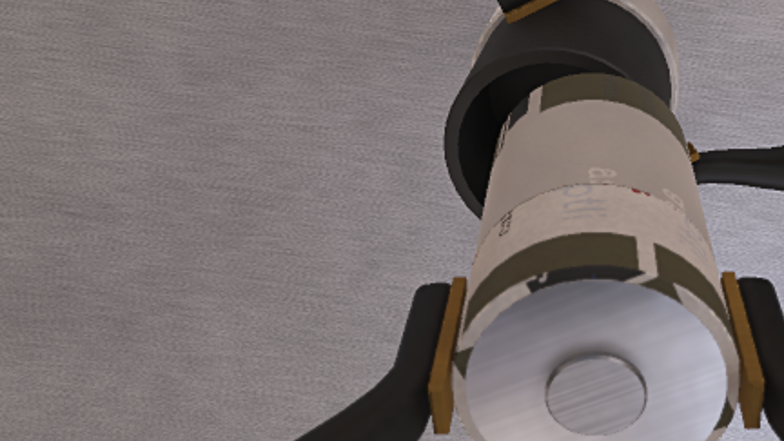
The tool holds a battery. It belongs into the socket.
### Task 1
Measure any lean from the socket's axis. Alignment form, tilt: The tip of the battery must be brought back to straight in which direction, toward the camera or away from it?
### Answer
The tip must be brought back 3° toward the camera.

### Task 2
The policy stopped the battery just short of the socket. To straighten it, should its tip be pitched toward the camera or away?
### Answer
Its tip should be pitched toward the camera.

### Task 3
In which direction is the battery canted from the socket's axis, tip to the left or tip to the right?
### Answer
left

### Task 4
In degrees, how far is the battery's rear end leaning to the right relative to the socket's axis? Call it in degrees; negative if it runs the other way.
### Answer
5

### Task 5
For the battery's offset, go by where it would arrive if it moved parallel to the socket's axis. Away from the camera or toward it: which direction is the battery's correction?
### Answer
Away from the camera.

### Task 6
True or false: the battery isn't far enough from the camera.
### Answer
True
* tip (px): (591, 164)
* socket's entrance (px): (554, 156)
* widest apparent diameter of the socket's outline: 197 px
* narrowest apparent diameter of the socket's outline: 175 px
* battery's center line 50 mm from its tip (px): (594, 334)
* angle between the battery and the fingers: 0°
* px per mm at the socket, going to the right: 5.6
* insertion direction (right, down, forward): [0.10, -0.52, 0.85]
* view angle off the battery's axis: 25°
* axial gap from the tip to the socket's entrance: 6.3 mm
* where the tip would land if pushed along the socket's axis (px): (594, 148)
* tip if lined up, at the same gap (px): (550, 172)
